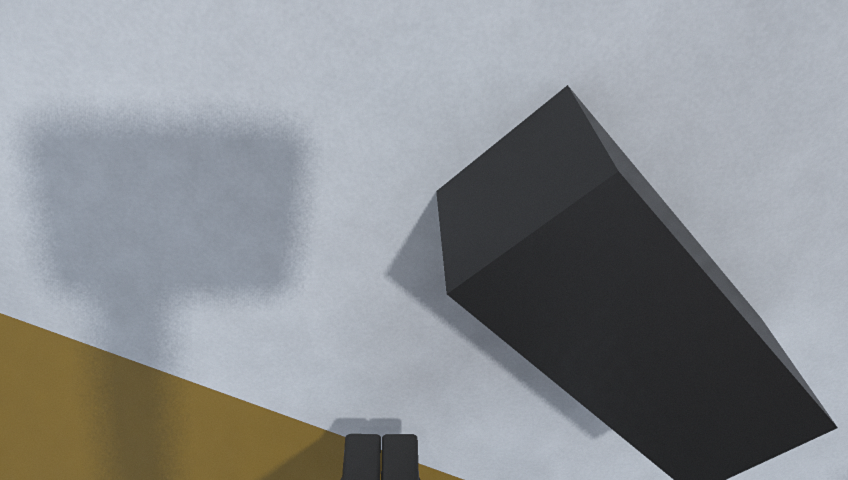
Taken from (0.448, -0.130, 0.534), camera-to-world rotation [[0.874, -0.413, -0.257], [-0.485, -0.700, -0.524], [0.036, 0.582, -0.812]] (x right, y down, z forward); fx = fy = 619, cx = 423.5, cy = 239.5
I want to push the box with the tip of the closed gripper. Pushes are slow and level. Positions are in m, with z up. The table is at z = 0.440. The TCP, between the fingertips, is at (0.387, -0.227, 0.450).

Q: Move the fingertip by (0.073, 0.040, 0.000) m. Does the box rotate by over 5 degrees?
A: Yes

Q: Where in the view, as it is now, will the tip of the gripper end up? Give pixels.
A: (651, 151)
